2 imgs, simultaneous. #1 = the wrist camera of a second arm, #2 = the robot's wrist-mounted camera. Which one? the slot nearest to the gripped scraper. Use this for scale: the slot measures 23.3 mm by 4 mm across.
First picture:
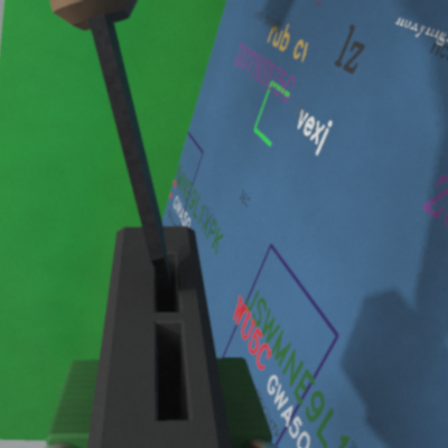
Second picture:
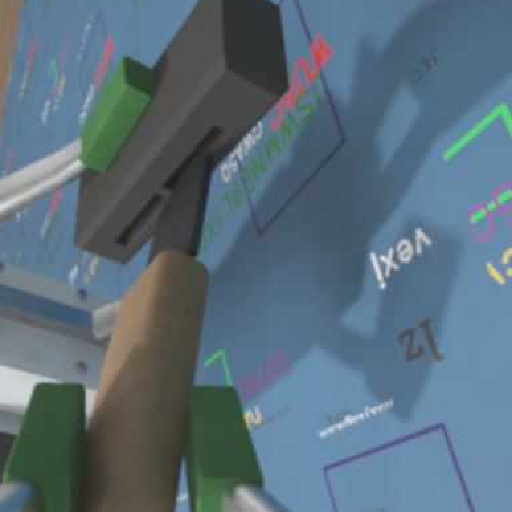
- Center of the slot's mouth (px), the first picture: [166, 279]
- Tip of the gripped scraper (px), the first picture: [167, 281]
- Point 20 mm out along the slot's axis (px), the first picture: [166, 169]
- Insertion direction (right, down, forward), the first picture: [0.01, 0.84, 0.55]
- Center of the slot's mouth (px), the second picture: [194, 161]
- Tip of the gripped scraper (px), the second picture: [189, 169]
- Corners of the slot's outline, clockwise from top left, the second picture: [215, 126], [229, 133], [175, 192], [162, 187]
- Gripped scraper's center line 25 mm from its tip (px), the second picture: [176, 232]
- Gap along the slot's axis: 0.7 mm
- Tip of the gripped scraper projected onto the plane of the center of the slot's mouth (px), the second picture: [189, 167]
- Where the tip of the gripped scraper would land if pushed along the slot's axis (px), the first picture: [167, 284]
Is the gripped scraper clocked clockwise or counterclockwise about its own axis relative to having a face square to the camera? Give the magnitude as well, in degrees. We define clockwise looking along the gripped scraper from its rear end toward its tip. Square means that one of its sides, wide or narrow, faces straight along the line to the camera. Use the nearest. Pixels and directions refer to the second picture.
22.7° clockwise
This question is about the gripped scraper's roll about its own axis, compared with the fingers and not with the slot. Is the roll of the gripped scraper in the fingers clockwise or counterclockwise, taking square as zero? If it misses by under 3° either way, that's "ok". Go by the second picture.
Clockwise
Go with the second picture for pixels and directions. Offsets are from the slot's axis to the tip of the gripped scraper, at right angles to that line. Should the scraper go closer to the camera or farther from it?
Closer
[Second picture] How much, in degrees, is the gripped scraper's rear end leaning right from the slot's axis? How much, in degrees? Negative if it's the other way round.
-6.9
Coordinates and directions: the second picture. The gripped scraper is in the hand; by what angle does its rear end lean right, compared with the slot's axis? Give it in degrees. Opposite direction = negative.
-6.9
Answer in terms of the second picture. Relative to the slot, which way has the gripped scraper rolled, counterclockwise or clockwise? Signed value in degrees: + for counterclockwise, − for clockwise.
0.8
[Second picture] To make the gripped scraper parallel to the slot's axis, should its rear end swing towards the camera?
No
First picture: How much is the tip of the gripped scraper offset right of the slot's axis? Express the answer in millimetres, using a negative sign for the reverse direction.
0.1
